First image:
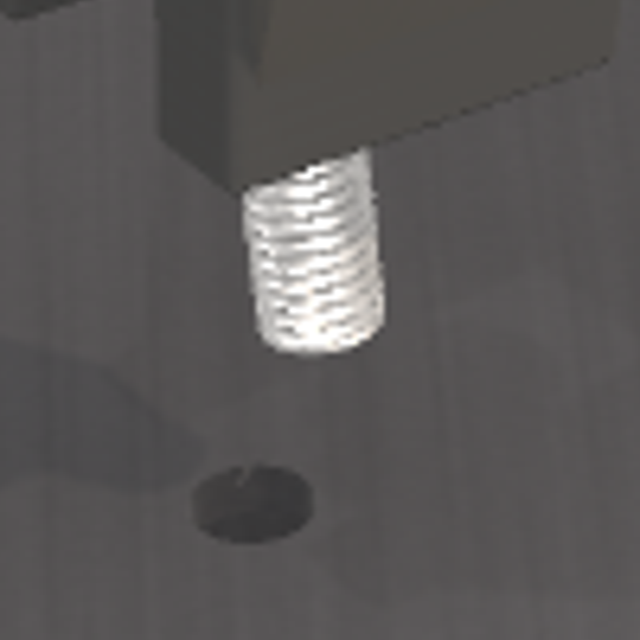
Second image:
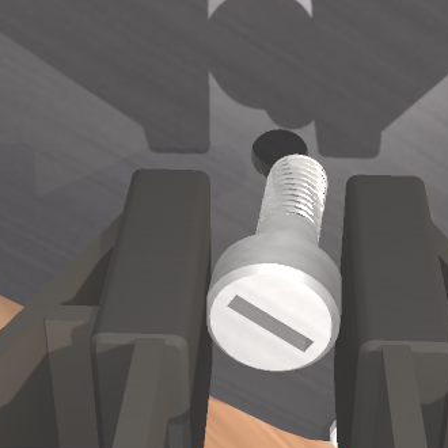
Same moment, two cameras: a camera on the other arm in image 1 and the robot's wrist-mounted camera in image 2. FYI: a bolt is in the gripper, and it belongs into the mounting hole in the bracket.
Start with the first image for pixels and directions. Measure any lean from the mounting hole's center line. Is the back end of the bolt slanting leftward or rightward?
It slants leftward.
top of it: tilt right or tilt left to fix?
right
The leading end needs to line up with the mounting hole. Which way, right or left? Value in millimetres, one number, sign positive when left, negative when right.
3.7
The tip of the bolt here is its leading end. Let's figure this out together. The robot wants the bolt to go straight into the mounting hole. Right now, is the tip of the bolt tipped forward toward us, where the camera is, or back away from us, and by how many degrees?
Forward toward us, 5 degrees.
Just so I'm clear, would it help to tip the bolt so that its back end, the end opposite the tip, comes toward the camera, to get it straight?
Yes
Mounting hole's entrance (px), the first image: [252, 504]
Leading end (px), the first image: [321, 323]
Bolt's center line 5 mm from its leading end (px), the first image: [311, 228]
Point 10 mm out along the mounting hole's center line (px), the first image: [242, 330]
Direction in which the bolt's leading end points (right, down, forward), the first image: [0.15, 0.77, 0.62]
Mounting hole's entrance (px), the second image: [279, 155]
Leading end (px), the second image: [298, 179]
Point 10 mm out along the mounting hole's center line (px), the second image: [278, 205]
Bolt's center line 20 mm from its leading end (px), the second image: [274, 301]
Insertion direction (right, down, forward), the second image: [0.02, -0.64, 0.77]
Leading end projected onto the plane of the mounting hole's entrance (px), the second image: [298, 129]
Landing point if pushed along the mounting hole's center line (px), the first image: [329, 498]
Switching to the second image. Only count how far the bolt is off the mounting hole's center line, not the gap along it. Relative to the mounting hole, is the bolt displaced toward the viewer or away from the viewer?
Toward the viewer
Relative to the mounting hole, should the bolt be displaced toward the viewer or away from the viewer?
Away from the viewer
